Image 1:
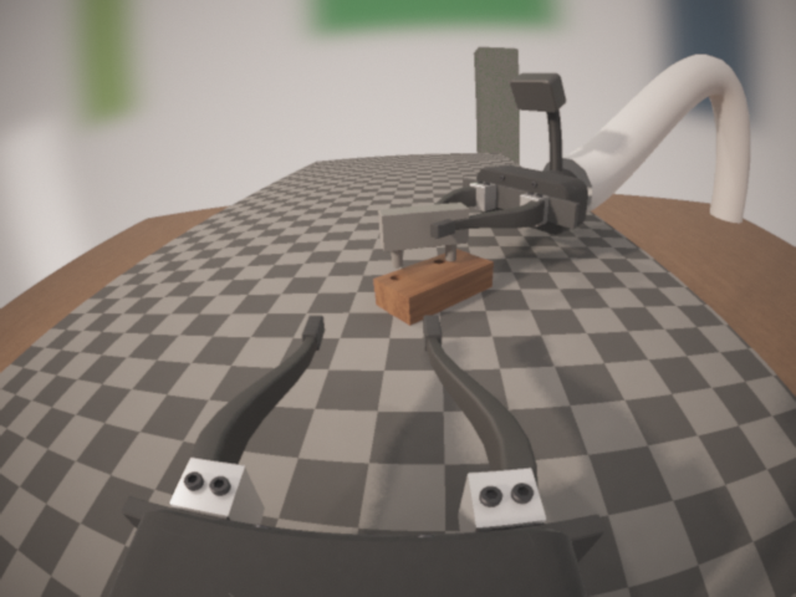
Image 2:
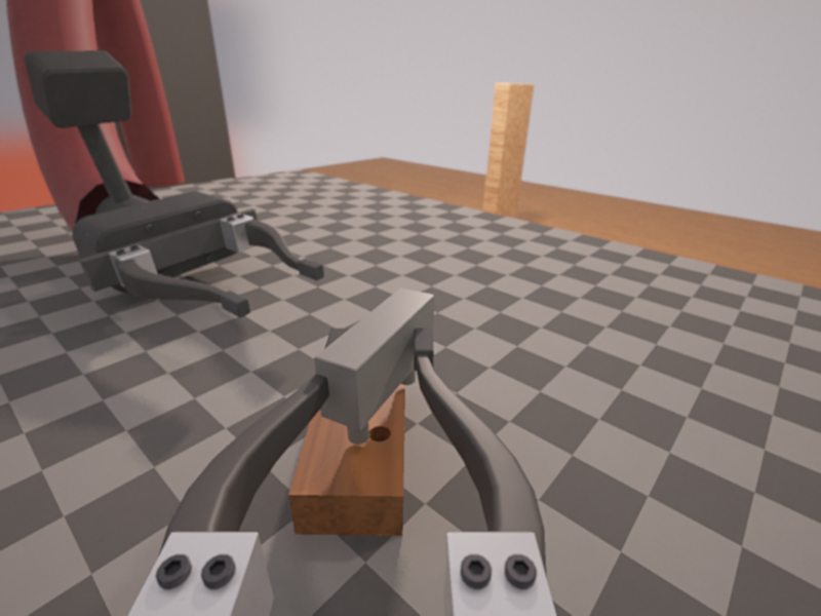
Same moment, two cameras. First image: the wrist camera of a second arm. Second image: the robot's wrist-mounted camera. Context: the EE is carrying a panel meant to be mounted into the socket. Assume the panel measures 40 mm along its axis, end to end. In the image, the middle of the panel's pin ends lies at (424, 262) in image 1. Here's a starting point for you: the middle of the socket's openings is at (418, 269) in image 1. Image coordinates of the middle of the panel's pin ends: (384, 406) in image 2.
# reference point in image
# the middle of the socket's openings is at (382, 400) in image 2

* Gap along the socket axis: 3 mm
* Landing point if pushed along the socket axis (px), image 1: (424, 266)
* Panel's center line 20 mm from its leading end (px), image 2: (383, 366)
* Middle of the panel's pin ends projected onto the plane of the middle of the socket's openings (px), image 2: (384, 411)

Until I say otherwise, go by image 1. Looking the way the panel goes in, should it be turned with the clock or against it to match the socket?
Against it
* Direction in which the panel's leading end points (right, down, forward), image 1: [0.05, 0.88, 0.48]

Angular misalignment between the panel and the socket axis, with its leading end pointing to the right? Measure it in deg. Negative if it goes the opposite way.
-1
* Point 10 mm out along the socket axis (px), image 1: (418, 256)
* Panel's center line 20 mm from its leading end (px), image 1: (424, 236)

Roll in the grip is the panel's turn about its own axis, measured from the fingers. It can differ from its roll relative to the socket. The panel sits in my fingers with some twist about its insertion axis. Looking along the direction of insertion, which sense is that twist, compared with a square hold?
Clockwise

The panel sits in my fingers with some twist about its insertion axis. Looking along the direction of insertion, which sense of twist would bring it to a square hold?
Counterclockwise
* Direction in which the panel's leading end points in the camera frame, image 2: [0.00, 0.89, 0.46]
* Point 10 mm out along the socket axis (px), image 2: (382, 381)

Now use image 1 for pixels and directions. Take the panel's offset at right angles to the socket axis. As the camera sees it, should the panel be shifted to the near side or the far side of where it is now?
the near side

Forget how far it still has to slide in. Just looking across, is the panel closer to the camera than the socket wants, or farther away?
farther away

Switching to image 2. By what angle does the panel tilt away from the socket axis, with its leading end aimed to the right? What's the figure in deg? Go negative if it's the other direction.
1

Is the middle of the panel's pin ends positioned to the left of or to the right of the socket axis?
Right

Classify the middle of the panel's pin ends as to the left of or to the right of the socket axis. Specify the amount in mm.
1 mm right
